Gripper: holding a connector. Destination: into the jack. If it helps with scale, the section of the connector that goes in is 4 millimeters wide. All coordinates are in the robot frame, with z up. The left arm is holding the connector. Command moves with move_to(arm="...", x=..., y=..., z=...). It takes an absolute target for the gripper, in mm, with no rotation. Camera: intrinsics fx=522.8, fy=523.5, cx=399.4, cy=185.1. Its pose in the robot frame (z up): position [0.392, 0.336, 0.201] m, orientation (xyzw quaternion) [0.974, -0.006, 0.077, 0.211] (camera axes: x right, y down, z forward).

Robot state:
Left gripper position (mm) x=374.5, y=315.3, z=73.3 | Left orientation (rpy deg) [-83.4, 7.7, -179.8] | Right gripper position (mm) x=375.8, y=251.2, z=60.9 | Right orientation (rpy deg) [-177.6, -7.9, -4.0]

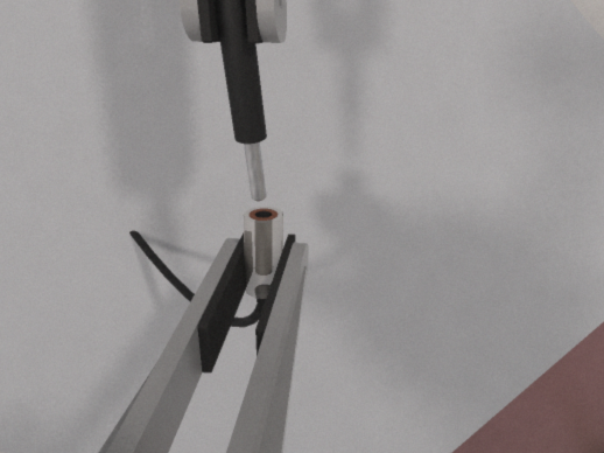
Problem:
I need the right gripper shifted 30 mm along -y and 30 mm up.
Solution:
move_to(arm="right", x=375.8, y=221.2, z=90.9)
